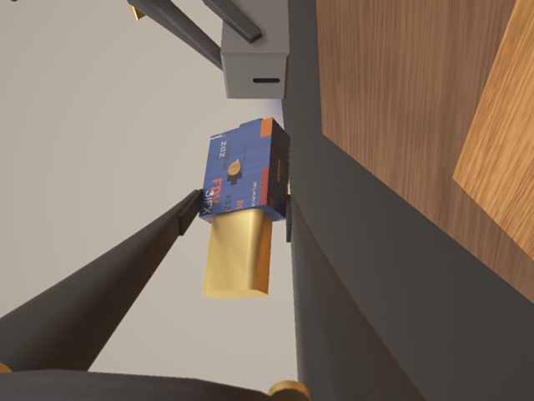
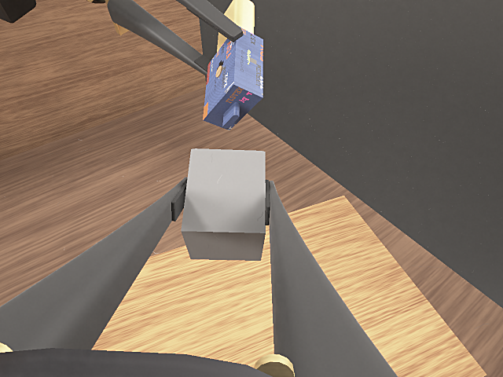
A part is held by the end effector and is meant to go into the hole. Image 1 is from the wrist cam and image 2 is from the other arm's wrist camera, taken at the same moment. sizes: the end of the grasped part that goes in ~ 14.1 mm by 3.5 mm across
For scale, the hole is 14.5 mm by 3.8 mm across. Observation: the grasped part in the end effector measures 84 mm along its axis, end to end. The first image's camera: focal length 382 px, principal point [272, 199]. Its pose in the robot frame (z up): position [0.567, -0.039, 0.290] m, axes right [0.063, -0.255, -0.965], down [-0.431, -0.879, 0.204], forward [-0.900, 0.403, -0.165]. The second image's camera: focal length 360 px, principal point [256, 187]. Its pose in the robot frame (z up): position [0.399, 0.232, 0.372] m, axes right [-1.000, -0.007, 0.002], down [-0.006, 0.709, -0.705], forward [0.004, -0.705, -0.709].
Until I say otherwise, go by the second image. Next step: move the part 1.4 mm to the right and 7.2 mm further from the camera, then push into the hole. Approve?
No. Swing the part's rear end 4° further from the camera, pivoting on its tip. Turn it 31° clockwise, as seen from its rear end. Then make that move, and slide it straight in.
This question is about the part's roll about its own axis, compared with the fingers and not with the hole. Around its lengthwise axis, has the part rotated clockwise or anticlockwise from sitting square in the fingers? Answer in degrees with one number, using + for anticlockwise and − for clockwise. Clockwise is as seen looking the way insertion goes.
31
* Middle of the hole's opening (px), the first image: [266, 80]
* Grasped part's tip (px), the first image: [251, 123]
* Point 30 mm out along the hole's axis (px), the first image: [266, 127]
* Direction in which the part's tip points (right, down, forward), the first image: [0.06, -0.90, 0.43]
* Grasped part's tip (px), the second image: [230, 121]
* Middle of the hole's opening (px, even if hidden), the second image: [230, 174]
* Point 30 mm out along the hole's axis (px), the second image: [233, 128]
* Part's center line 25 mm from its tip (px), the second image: [232, 85]
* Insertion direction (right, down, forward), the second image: [-0.01, 0.86, -0.51]
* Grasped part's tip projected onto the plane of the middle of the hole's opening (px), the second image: [228, 166]
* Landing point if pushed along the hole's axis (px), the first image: [252, 79]
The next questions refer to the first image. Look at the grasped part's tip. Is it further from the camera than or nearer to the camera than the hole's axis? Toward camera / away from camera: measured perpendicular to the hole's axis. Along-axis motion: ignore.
Nearer
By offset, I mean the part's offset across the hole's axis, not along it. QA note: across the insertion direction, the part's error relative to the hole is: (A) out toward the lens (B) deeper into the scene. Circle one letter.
A
